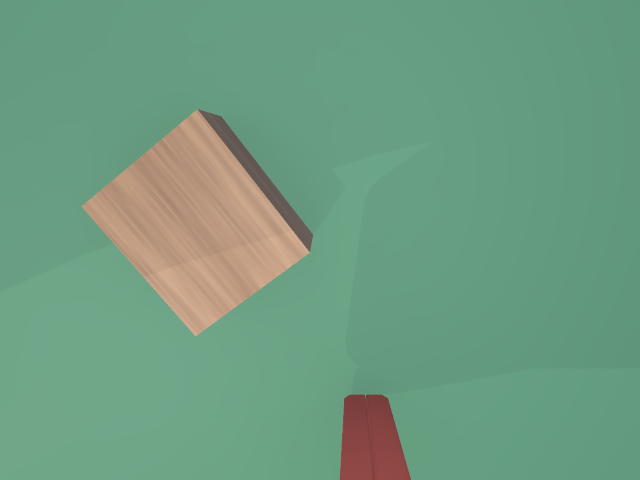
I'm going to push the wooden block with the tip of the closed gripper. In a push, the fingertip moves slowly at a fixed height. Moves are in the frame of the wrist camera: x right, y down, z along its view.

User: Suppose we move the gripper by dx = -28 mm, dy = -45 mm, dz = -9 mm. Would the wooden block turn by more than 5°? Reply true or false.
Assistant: true
